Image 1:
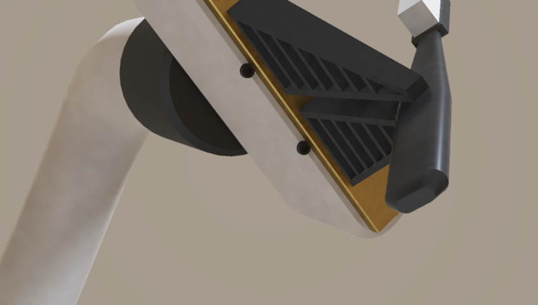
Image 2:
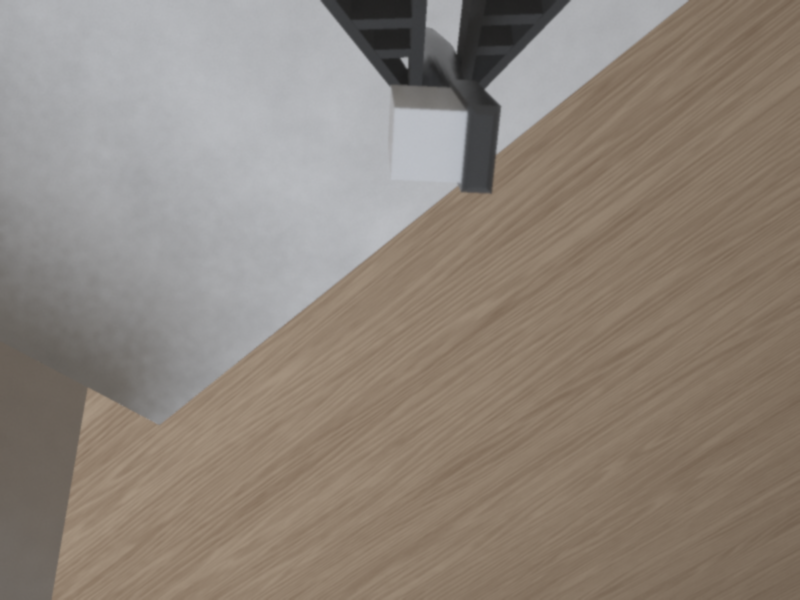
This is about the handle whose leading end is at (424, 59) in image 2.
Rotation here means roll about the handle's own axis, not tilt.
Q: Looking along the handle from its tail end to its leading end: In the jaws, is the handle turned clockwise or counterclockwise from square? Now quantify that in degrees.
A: Clockwise, 5°
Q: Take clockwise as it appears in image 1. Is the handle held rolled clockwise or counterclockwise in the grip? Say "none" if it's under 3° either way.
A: Counterclockwise
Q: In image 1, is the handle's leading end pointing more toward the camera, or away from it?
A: Toward
